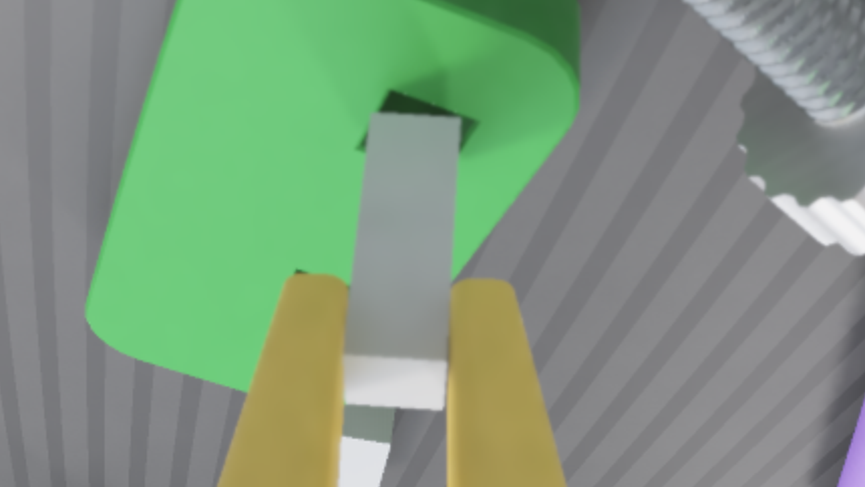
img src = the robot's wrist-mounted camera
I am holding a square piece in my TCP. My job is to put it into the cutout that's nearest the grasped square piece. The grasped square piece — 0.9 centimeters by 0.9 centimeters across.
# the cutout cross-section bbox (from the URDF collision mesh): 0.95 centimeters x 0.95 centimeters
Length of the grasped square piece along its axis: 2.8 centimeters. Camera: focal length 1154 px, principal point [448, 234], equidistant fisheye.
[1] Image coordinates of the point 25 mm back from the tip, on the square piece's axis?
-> [396, 354]

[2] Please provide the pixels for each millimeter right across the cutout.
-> 9.5

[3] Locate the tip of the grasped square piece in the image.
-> [414, 144]

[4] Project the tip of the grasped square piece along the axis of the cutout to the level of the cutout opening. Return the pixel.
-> [416, 130]

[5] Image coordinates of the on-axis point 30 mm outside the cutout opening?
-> [381, 381]

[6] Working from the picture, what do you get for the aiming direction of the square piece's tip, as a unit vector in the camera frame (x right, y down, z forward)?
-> [0.05, -0.81, 0.59]

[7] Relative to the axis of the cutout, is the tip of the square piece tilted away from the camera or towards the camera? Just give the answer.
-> Towards

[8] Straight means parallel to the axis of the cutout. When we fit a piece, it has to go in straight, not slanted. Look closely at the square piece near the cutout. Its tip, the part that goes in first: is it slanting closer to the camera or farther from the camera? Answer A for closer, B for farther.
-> A

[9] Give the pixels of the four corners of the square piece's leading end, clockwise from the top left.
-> [370, 112], [460, 118], [456, 174], [371, 169]

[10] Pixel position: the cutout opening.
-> [416, 135]

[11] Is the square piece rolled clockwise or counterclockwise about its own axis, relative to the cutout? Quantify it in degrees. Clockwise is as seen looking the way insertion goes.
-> Counterclockwise, 21°

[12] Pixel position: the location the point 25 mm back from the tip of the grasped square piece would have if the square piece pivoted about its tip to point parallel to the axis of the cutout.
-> [386, 348]

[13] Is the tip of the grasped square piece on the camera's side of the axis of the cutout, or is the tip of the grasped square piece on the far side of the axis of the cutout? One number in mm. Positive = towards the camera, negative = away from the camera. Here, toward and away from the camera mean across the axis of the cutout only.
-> 1

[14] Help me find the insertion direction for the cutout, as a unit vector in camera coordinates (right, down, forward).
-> [0.08, -0.78, 0.62]

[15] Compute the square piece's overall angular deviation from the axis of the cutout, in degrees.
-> 3°
